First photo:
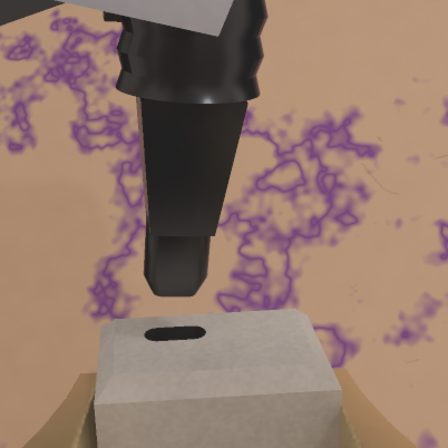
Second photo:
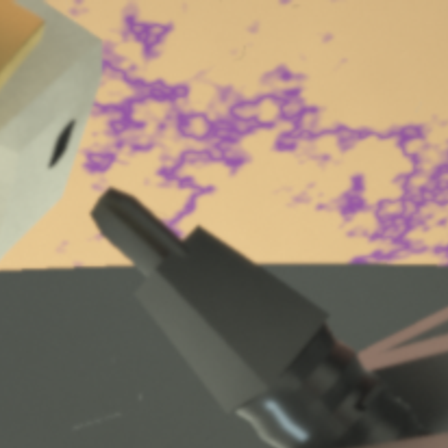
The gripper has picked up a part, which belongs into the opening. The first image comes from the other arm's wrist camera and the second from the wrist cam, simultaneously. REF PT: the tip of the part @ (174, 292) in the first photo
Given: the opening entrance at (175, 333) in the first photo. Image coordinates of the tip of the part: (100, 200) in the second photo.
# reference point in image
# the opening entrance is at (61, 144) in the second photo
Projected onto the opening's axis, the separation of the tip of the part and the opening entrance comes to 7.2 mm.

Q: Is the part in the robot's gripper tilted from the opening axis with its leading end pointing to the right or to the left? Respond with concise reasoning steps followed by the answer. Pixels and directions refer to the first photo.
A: Leading end at (174, 292)
30 mm back along its center line: (190, 45)
If it were straight, that would be at (163, 43)
The difference has a component of 27.2 px to the right
At about 9.24 px/mm, that's 27.2 / 9.24 = 2.9 mm
Its rear end leans asin(2.9 / 30) = 6° that way, so its leading end points to the left
Answer: Left
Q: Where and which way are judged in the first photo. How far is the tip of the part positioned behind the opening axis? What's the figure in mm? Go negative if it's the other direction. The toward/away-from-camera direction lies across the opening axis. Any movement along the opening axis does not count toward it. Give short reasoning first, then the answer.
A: The first photo: leading end at (174, 292), opening at (175, 333)
The second photo: leading end at (100, 200), opening at (61, 144)
Let g be the gap along the axis, d the offset away from the first photo's camera, and s the offset to the right in the first photo
s ≈ 0.1 mm
In the first photo it looks 4.9 mm out along the axis: 0.87 g + 0.49 d = 4.9
In the second photo it looks 2.4 mm across the axis (down is positive): -0.81 d + 0.58 s = 2.4
Solving: g = 7.3 mm, d = -2.9 mm
Answer: -2.9
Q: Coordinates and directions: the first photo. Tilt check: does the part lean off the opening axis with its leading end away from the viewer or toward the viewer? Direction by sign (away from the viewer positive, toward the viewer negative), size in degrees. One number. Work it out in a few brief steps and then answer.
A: If it were straight, the part would be seen about 64° from end-on
It's seen about 62° from end-on
Its rear end leans 64 - 62 = 2° toward the viewer, so its leading end points away from the viewer
Answer: 2
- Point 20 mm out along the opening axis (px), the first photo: (168, 185)
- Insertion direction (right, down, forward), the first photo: [0.04, 0.95, 0.31]
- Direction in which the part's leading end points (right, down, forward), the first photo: [-0.05, 0.94, 0.34]
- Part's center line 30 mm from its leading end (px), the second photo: (310, 398)
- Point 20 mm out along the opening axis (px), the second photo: (212, 257)
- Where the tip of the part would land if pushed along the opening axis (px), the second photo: (45, 160)
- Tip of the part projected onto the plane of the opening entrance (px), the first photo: (176, 344)
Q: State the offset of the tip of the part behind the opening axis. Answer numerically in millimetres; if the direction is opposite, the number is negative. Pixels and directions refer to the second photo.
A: -1.5
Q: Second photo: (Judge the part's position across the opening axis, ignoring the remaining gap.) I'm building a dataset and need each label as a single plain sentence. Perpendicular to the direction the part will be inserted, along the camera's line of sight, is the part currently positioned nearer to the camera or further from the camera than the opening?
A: It is positioned nearer to the camera.
